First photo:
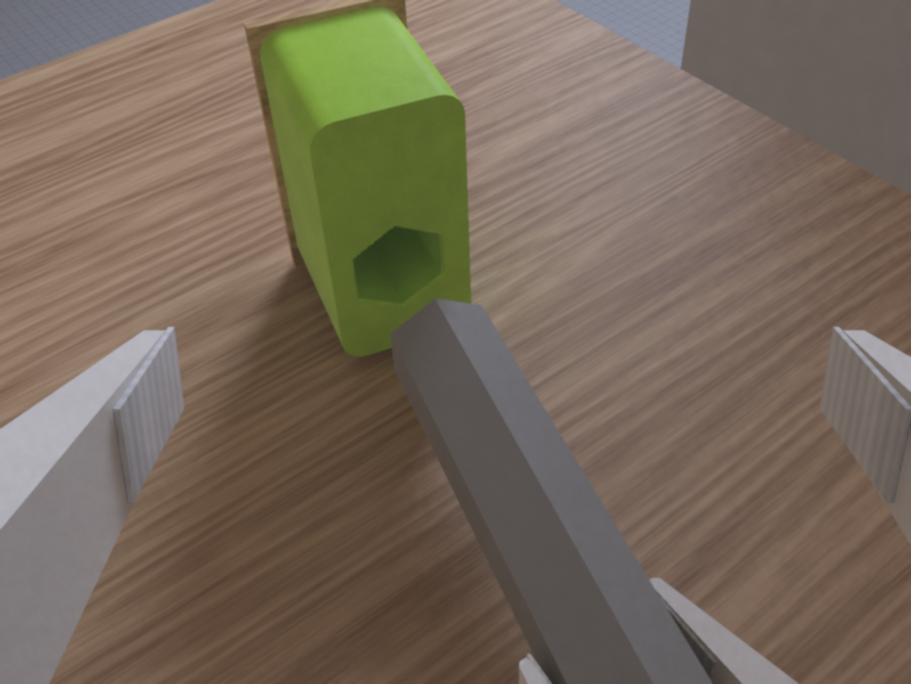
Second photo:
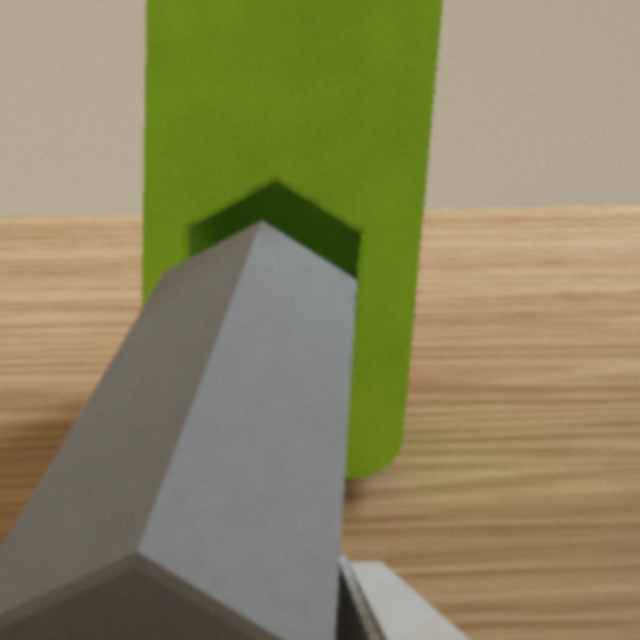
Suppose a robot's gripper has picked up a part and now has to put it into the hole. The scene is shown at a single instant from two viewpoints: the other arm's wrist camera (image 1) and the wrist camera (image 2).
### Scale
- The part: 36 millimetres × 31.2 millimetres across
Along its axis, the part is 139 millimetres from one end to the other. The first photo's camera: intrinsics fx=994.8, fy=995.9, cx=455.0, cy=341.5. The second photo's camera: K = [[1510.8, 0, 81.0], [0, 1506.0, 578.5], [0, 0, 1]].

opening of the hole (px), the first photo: [399, 268]
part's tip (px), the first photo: [436, 336]
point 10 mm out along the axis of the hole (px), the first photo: [409, 286]
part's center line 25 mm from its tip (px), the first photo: [466, 390]
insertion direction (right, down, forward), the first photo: [-0.38, -0.66, 0.65]
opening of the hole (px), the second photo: [271, 280]
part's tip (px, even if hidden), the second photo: [256, 329]
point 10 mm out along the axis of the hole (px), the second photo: [267, 293]
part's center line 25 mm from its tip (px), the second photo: [244, 371]
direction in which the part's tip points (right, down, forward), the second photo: [0.18, -0.40, 0.90]
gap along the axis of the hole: 36.1 mm
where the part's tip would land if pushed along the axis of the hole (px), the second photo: [270, 281]
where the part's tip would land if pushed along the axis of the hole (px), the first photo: [399, 268]
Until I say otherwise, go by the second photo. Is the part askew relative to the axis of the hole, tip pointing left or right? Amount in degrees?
0 deg
